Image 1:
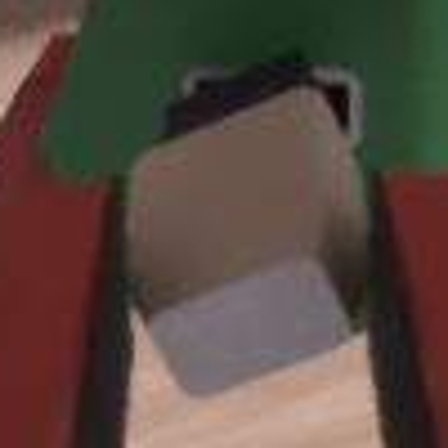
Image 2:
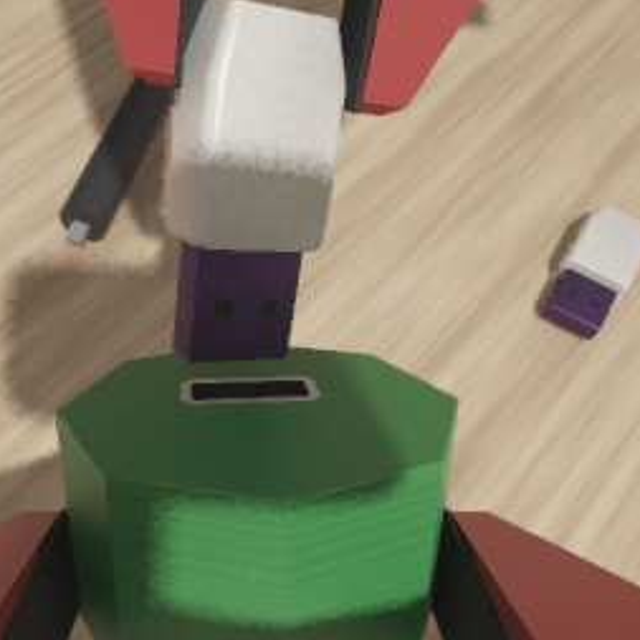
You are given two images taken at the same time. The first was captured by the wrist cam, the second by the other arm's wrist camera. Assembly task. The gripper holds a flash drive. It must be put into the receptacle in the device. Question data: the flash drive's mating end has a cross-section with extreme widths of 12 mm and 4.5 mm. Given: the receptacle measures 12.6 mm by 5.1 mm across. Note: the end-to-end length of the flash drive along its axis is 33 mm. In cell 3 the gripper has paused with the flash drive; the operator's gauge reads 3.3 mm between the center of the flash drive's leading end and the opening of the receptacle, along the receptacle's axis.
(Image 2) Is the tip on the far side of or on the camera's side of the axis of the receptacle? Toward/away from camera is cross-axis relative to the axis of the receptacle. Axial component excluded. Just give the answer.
Far side
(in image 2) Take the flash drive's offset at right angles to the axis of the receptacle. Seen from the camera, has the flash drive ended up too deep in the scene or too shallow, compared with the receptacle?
Too deep
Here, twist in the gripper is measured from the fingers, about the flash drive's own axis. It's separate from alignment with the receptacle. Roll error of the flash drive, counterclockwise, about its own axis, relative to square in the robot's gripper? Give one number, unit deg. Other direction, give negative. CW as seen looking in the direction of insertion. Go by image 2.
+23
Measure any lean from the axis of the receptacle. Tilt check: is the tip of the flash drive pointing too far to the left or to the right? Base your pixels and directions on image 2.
left
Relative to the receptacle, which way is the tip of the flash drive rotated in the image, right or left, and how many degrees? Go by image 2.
Left, 7 degrees
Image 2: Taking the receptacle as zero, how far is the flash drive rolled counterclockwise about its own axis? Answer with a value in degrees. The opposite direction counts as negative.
+23
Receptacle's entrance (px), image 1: [271, 108]
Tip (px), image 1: [243, 98]
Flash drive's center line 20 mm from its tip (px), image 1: [247, 224]
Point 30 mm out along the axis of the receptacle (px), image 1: [224, 313]
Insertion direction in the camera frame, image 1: [0.13, -0.45, 0.88]
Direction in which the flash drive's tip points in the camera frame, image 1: [0.00, -0.44, 0.90]
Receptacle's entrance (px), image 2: [249, 390]
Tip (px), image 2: [230, 354]
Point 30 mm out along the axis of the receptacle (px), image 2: [249, 79]
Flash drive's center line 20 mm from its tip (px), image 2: [254, 157]
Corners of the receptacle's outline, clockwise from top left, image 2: [190, 383], [303, 380], [310, 397], [191, 400]
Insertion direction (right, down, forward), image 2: [0.00, 0.88, 0.47]
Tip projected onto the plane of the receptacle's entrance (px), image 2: [230, 382]
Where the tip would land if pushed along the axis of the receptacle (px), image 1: [248, 81]
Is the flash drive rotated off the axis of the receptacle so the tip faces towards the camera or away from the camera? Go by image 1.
Away
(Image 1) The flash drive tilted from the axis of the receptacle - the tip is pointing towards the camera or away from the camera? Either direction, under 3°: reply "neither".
neither
